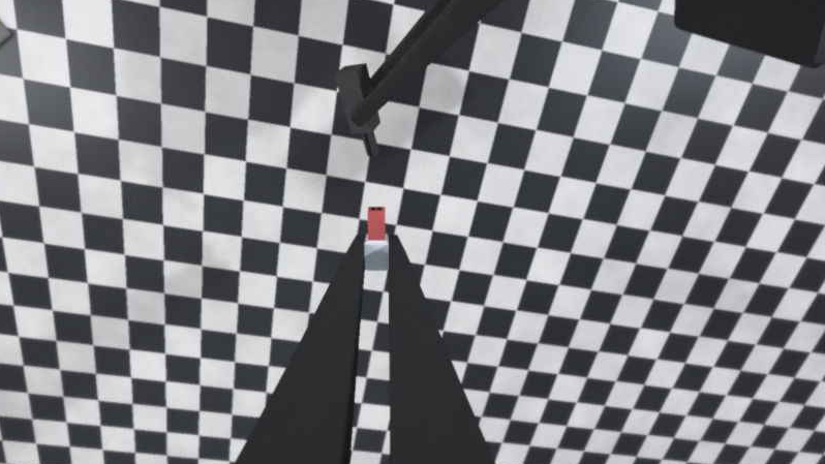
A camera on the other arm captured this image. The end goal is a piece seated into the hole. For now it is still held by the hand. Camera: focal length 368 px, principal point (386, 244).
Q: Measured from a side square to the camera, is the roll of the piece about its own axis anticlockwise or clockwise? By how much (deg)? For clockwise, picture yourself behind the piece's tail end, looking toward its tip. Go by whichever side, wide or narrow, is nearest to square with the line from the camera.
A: Hard to tell from this view: probably between 49° clockwise and 4° anticlockwise. A closer look or another angle would help.

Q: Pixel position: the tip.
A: (373, 155)

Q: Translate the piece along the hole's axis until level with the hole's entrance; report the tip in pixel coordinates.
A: (374, 205)

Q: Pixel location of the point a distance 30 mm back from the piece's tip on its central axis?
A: (352, 76)

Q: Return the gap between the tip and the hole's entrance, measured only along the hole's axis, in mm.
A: 21 mm

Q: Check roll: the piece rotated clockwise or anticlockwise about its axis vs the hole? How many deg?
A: Hard to tell from this view: somewhere between 37° clockwise and 15° anticlockwise. A closer look or another angle would help.

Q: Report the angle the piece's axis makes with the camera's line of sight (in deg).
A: 65°

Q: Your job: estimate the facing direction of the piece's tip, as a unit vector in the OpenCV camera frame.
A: [0.22, 0.74, 0.63]

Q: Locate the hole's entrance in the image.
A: (376, 208)

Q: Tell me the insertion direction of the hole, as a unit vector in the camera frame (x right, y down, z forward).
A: [0.00, 0.92, 0.40]

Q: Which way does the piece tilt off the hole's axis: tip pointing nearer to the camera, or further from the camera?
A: further

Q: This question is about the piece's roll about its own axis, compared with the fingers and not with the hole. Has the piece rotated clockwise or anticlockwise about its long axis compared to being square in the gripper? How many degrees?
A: Unclear from this view: somewhere between 52° clockwise and 0°. I'd look again from closer, or from another side.

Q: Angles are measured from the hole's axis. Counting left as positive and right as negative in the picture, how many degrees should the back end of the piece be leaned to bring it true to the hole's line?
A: -13°

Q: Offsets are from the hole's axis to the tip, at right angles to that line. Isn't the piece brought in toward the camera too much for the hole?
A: No
